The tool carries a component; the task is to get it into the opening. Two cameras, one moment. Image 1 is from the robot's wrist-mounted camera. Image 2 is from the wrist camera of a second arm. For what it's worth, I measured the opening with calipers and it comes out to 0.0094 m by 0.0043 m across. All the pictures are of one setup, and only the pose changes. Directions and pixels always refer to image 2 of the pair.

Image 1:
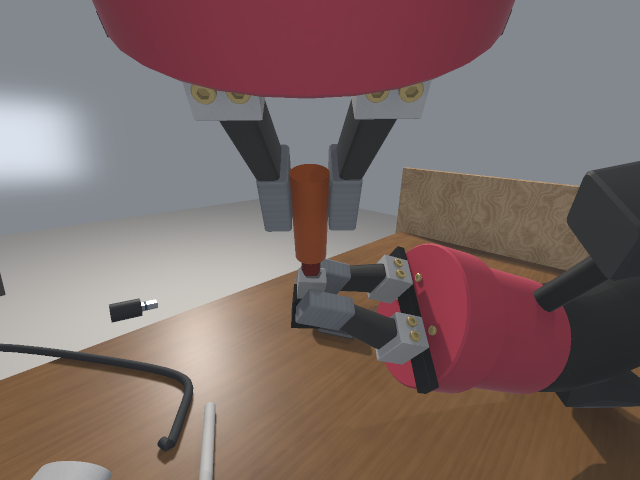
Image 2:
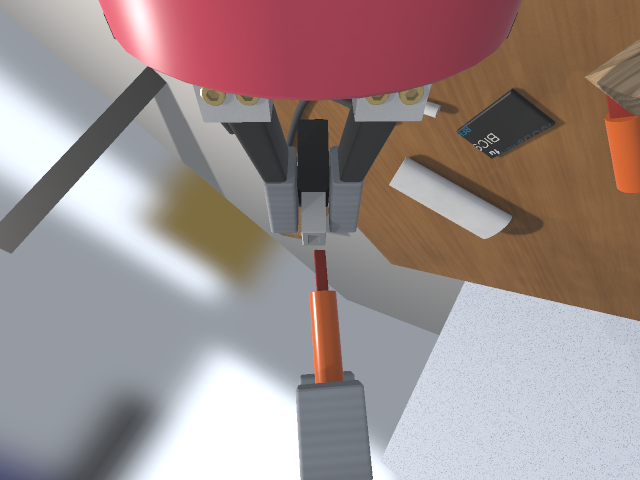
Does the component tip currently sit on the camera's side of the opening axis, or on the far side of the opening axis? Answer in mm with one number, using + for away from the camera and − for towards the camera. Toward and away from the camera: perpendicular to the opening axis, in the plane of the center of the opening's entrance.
1.1
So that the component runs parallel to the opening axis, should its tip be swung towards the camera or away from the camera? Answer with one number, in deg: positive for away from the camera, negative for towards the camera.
6
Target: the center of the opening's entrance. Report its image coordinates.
[313, 239]
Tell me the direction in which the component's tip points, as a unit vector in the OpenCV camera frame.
[-0.07, -0.97, 0.24]

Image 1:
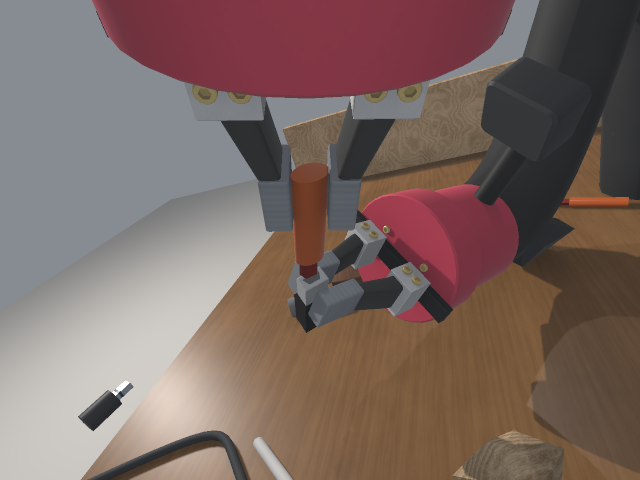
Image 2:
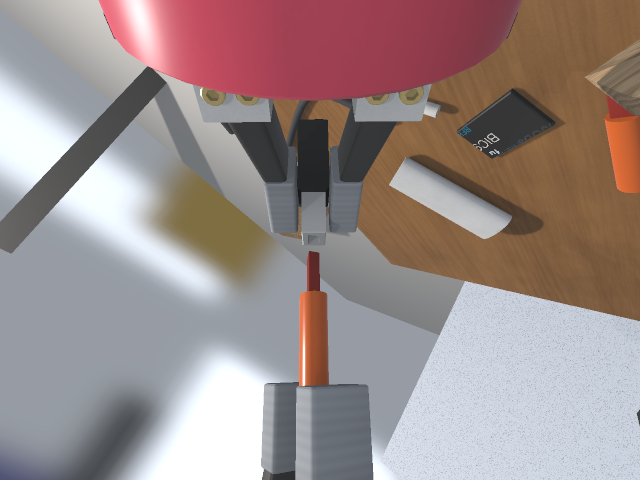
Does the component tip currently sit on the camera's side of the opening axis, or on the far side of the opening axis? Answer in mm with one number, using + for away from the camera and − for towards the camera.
1.5
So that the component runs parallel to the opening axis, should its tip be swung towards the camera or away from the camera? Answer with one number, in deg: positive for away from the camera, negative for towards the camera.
-1
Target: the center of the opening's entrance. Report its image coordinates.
[313, 239]
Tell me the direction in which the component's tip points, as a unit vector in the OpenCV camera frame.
[-0.01, -0.93, 0.36]

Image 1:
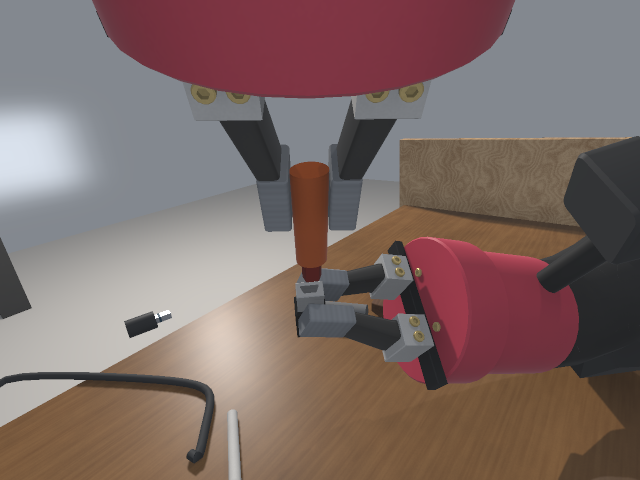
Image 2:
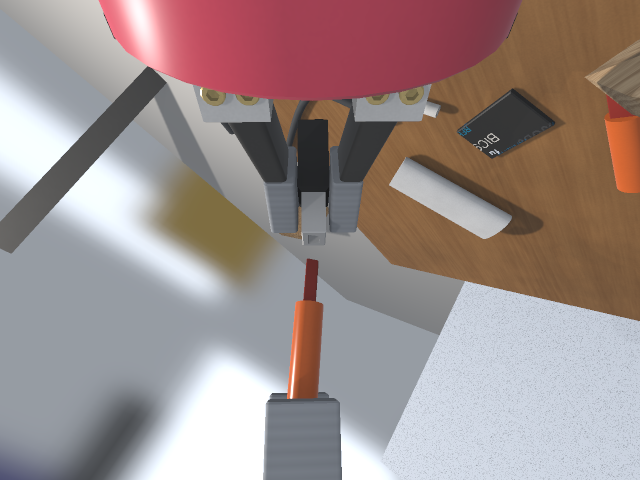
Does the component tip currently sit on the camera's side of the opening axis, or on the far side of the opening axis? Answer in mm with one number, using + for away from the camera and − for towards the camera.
-1.4
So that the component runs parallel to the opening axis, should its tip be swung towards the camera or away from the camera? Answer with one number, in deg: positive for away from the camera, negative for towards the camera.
0
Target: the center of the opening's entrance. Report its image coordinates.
[313, 239]
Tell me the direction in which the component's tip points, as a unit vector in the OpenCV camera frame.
[0.07, -0.94, 0.34]
